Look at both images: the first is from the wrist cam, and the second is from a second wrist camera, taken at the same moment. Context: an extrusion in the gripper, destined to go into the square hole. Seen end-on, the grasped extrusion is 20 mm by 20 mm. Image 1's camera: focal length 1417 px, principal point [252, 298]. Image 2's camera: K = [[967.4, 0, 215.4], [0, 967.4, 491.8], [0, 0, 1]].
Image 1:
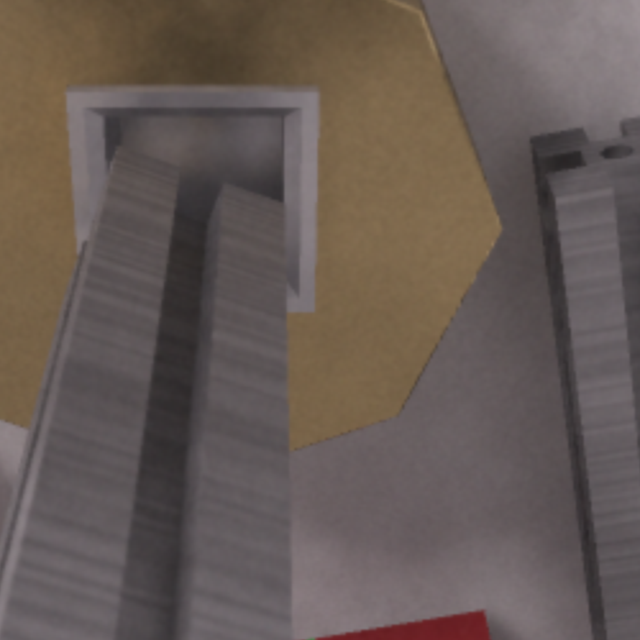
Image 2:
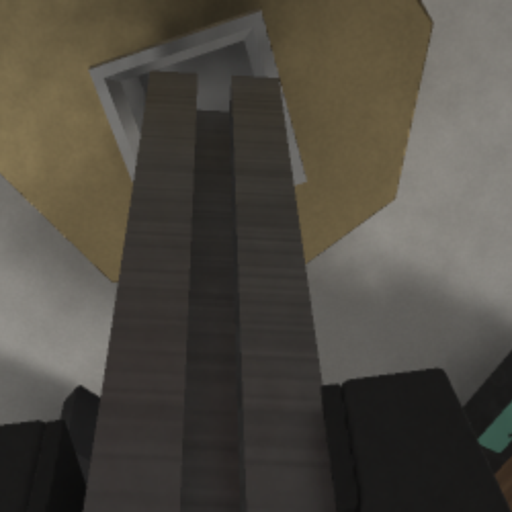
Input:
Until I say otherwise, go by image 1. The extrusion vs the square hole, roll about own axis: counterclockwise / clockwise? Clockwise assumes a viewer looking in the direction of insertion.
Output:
clockwise

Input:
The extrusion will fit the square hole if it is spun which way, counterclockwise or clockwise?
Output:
counterclockwise

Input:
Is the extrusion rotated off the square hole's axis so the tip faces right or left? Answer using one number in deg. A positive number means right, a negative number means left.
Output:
0.1

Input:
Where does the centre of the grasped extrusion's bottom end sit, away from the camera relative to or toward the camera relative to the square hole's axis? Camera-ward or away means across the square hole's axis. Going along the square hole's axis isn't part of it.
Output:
away

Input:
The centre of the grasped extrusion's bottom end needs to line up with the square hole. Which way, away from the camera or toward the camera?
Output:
toward

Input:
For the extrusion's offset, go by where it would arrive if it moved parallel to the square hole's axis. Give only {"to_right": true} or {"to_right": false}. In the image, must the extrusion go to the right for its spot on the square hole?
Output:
{"to_right": true}
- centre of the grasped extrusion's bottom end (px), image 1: [173, 248]
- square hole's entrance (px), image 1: [195, 206]
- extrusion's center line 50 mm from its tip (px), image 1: [136, 517]
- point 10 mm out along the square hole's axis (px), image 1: [191, 243]
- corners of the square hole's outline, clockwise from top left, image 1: [101, 123], [284, 123], [283, 284], [110, 284]
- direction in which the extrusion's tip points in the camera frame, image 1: [0.01, -0.49, 0.87]
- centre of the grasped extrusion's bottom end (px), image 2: [211, 138]
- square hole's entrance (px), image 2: [201, 127]
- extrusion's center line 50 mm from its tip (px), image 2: [209, 295]
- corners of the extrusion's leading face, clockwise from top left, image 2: [150, 70], [279, 77], [267, 199], [149, 193]
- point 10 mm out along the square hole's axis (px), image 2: [201, 151]
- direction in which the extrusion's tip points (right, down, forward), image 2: [0.00, -0.66, 0.75]
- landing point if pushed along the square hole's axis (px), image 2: [211, 117]
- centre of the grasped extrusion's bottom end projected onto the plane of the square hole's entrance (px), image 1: [177, 214]
